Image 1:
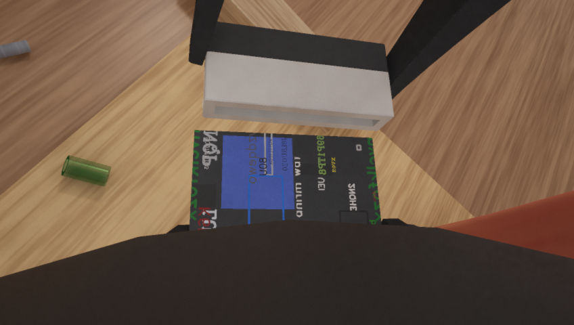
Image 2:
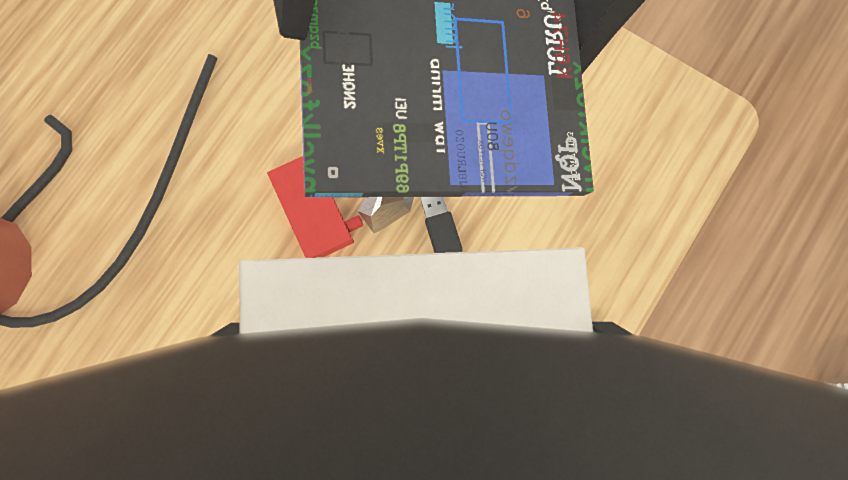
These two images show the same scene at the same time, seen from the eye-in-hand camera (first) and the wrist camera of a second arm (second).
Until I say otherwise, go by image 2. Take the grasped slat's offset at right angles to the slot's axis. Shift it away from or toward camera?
Away
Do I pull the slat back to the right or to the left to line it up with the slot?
left
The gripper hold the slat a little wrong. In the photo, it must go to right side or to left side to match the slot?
Left side
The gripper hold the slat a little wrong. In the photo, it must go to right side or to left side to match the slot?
Left side
